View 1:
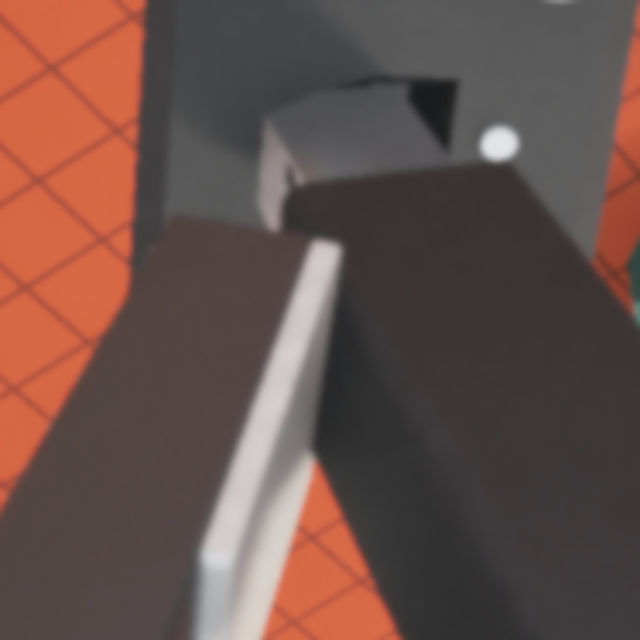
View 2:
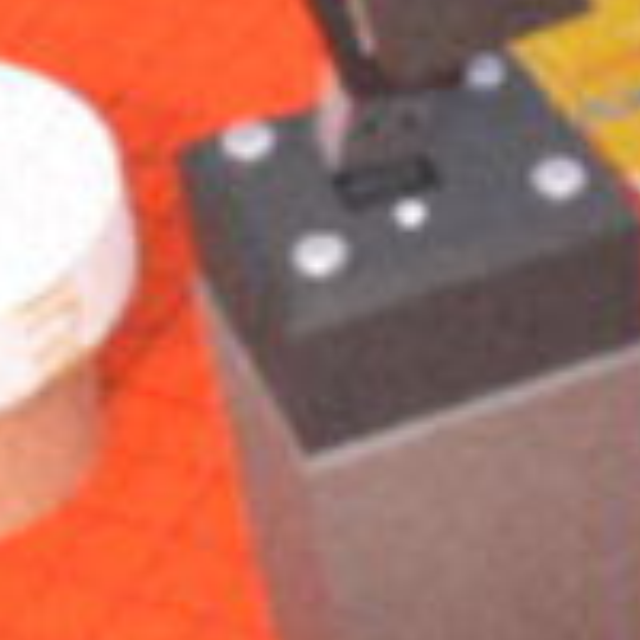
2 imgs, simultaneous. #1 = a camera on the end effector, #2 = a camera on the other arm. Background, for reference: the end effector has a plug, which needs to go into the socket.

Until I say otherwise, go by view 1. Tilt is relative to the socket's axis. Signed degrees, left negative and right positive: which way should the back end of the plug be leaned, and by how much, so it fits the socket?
-17°
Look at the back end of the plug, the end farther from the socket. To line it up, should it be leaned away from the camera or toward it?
Away
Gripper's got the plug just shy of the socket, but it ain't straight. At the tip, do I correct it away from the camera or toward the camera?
Toward
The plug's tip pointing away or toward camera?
away
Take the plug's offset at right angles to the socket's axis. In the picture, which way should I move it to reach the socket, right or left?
right
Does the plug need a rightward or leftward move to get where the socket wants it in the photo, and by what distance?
Rightward, 3.3 mm
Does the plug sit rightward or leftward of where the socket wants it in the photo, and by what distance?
Leftward, 3.3 mm
